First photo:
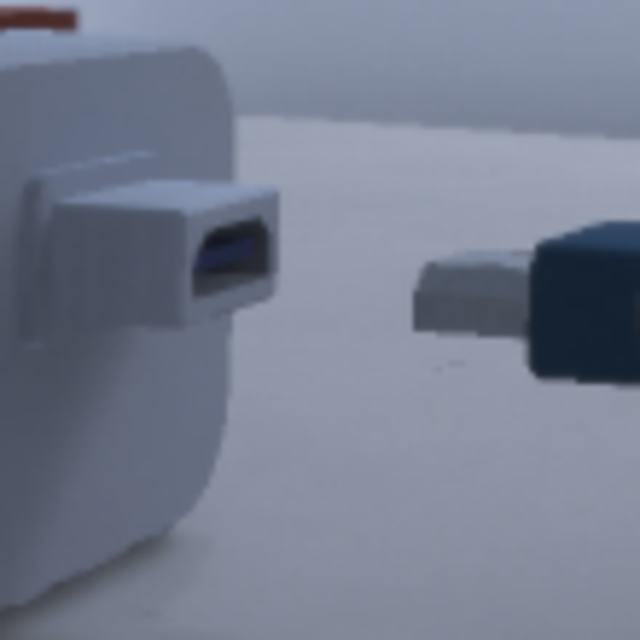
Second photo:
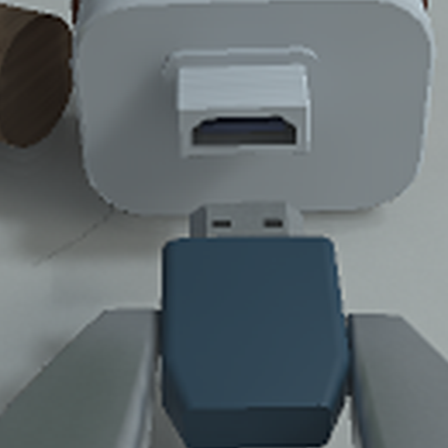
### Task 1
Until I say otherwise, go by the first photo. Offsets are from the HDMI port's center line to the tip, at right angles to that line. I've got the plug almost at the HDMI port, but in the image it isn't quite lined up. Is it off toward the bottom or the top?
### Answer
bottom

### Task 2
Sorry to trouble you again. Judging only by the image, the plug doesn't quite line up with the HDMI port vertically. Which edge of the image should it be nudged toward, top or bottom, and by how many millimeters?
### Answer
Top, 1.3 mm
